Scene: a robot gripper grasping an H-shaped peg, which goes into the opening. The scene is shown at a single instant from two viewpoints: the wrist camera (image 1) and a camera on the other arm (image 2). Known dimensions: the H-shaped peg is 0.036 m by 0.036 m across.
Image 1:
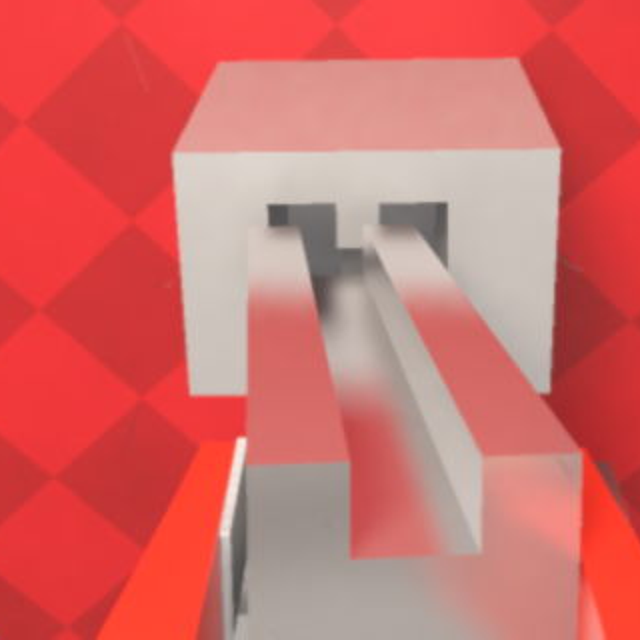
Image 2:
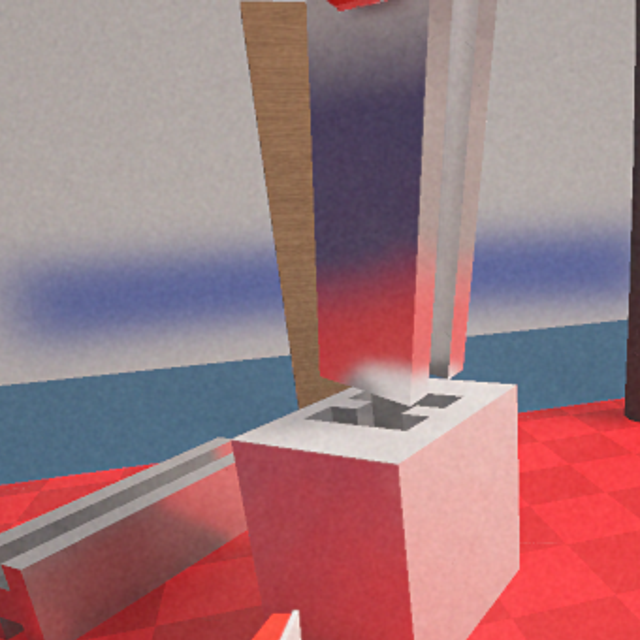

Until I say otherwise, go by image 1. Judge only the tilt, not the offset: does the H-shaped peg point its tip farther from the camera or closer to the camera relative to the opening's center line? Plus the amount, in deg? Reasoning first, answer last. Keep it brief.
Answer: Tip at (331, 305)
50 mm back along its center line: (350, 378)
If it were straight, that would be at (321, 432)
The difference has a component of 50.7 px closer to the camera
At about 4.88 px/mm, that's 50.7 / 4.88 = 10.4 mm
Its back end leans asin(10.4 / 50) = 12° that way, so its tip points farther from the camera
Answer: Farther, 12 deg
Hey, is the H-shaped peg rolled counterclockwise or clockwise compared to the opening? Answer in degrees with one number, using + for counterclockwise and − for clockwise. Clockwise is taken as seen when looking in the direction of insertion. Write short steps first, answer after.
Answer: Across its tip, its midline runs from (249, 307) to (411, 303)
Matched to the opening, that would run from (249, 309) to (411, 301)
So it's rolled about 1° clockwise
Answer: -1
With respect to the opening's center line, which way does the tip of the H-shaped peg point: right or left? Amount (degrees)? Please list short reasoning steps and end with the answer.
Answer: Tip at (331, 305)
50 mm back along its center line: (350, 378)
If it were straight, that would be at (321, 432)
The difference has a component of 26.8 px right
At about 5.61 px/mm, that's 26.8 / 5.61 = 4.8 mm
Its back end leans asin(4.8 / 50) = 6° that way, so its tip points left
Answer: Left, 6 deg
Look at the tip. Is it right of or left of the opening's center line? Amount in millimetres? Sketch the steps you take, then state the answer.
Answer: Tip at (331, 305), opening at (359, 285)
Gap along the axis ≈ 10.9 mm
Pushed straight in, it lands at (332, 284)
Its miss has a component of 26.3 px left
Scale that way ≈ 4.35 px/mm
Offset = 26.3 / 4.35 = 6.0 mm
Answer: Left, 6.0 mm
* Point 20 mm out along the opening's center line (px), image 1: (357, 326)
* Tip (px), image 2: (393, 372)
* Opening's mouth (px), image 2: (386, 407)
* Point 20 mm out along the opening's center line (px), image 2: (381, 350)
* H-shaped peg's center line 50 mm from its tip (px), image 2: (398, 224)
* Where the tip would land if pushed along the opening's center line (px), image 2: (396, 402)
